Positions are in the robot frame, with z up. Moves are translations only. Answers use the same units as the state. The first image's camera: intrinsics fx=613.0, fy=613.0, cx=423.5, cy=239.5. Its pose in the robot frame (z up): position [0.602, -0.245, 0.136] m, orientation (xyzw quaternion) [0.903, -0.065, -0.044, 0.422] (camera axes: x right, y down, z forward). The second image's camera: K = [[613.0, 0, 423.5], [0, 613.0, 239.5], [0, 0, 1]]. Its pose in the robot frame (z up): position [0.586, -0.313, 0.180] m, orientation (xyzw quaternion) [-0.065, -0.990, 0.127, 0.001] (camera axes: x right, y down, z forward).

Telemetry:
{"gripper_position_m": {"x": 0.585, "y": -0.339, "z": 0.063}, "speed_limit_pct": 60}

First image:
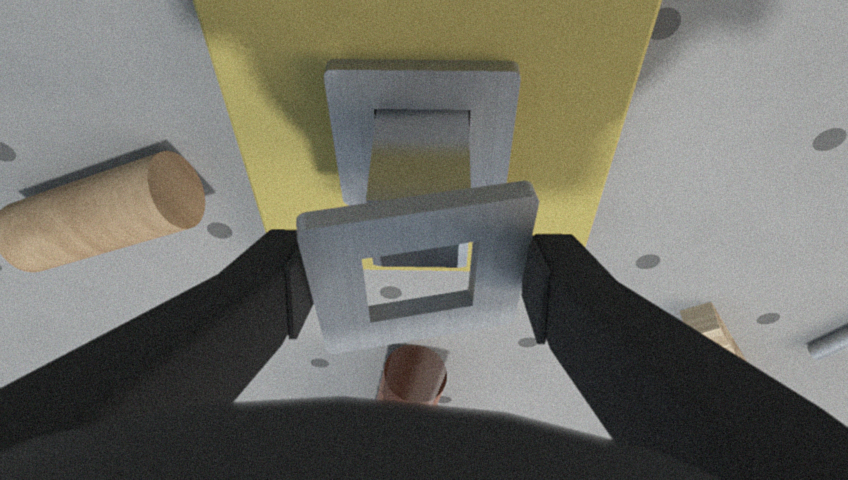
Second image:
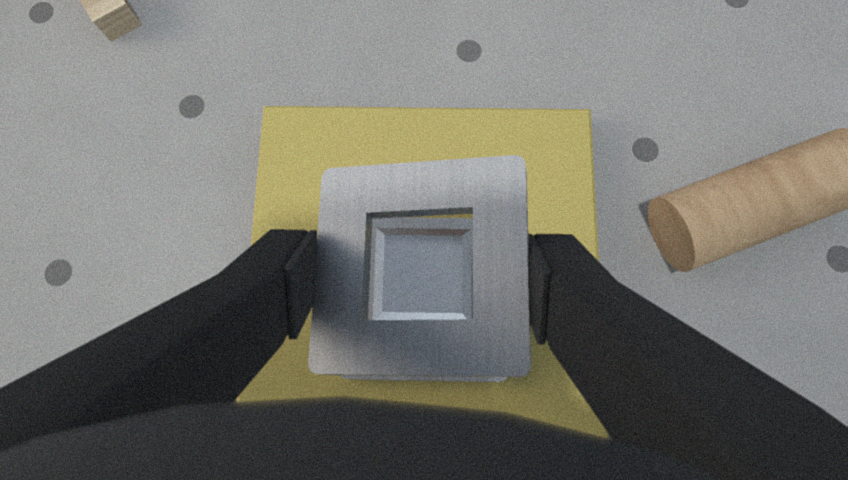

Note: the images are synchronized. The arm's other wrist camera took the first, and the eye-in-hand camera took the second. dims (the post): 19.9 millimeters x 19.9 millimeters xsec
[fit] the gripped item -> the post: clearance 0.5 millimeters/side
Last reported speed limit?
60%
